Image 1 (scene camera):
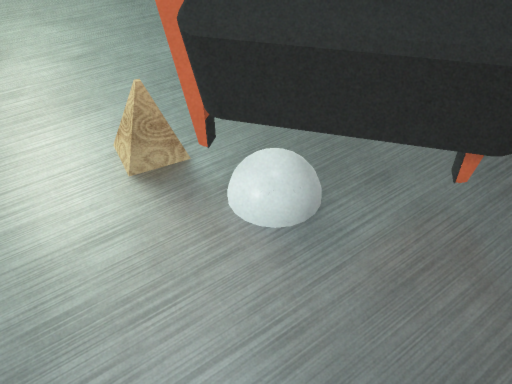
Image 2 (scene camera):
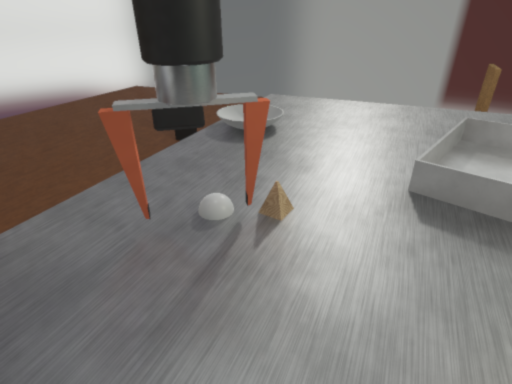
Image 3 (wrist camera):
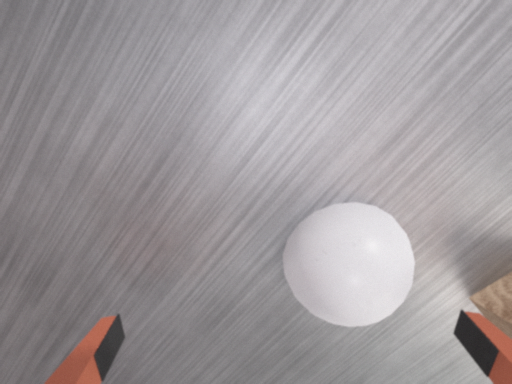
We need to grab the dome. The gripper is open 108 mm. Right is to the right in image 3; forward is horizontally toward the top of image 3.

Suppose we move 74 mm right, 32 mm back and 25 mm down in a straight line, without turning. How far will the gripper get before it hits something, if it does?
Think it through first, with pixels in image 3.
Path of the gripper's tip: [289, 323] to [445, 334]
Height above the table: 13 mm to -12 mm
After 16 mm, a finger hits the wooden pyramid at [505, 319].
Answer: About 16 mm
